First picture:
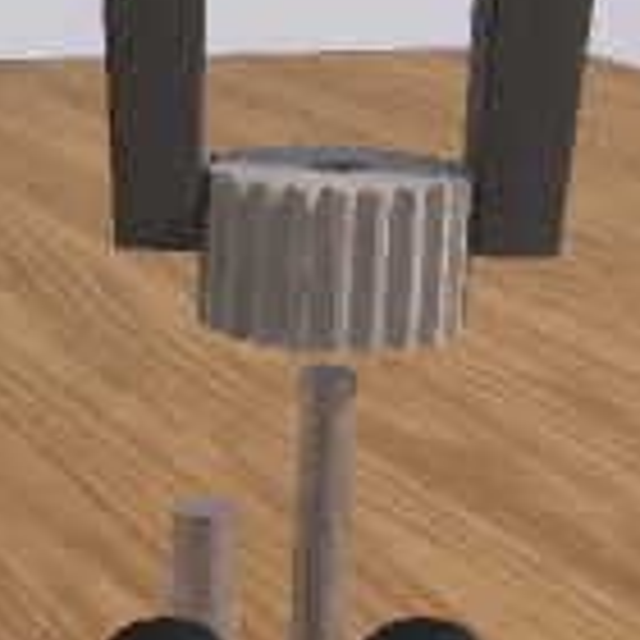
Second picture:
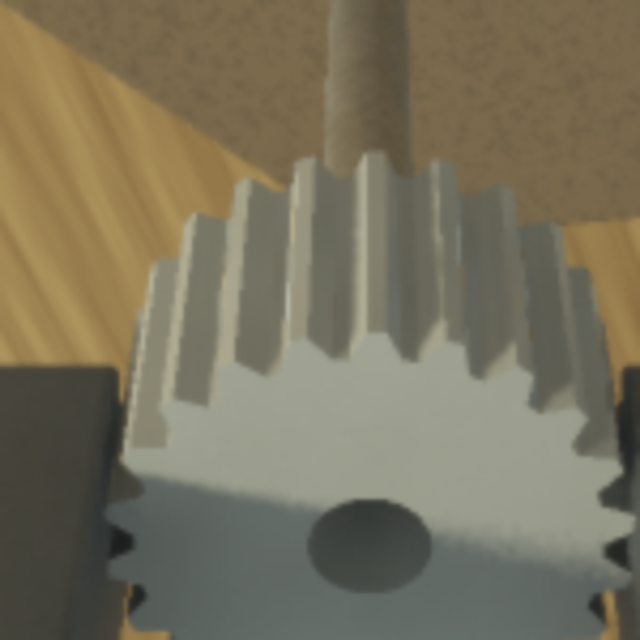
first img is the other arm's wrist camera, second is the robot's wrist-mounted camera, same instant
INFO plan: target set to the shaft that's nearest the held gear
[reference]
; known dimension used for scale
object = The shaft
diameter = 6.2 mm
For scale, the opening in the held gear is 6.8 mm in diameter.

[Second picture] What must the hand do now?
It's lined up and straight, so slide it straight on.
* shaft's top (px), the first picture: (329, 372)
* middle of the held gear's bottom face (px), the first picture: (330, 321)
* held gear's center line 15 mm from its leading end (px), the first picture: (336, 182)
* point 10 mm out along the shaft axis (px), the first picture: (333, 281)
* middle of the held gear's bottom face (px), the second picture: (369, 348)
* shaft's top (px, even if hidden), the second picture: (368, 291)
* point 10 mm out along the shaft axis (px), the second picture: (368, 396)
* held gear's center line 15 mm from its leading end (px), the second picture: (369, 525)
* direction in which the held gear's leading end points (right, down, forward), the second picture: [0.00, -0.42, 0.91]
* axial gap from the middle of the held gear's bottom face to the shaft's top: 5.6 mm
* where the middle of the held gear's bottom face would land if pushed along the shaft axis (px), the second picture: (369, 291)
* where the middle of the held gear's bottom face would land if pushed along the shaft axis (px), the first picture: (328, 372)
